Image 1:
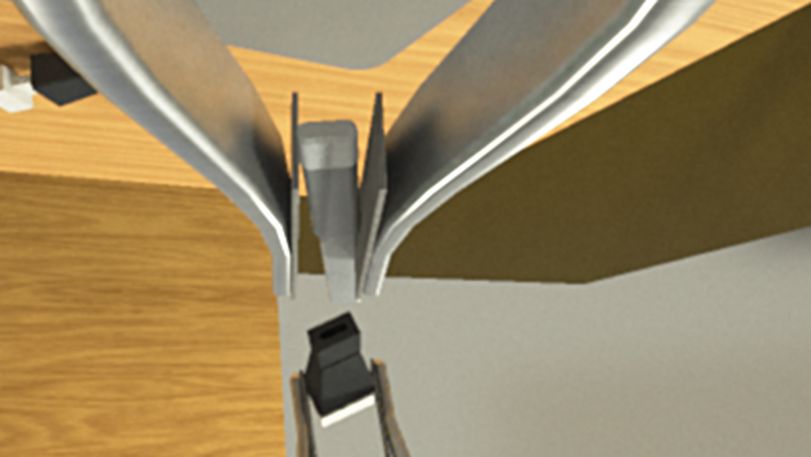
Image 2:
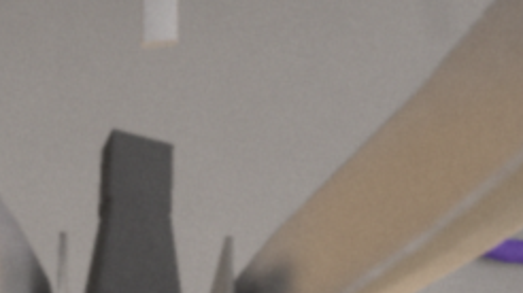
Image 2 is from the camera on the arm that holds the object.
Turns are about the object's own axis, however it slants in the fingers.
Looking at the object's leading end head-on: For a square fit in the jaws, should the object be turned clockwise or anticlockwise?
clockwise

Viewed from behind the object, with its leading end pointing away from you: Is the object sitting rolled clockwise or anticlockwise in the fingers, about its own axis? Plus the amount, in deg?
clockwise, 17 degrees

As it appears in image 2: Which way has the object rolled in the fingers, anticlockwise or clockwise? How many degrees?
clockwise, 17 degrees

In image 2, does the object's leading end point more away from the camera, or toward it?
away
